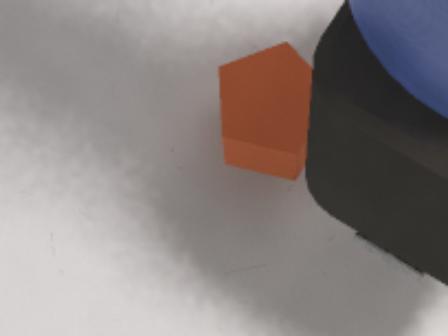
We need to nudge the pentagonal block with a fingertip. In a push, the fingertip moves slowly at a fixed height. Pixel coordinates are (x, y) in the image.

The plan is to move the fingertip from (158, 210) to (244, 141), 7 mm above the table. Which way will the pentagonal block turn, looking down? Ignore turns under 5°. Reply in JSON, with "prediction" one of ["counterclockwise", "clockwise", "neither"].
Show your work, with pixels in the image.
In the image, it goes mostly right.
The center of mass is at (272, 112). Projected to the push's height, it's at (272, 118).
The push's line passes through the center of mass.
Pushing right, through the center of mass, slides it with almost no turn.
Answer: {"prediction": "neither"}
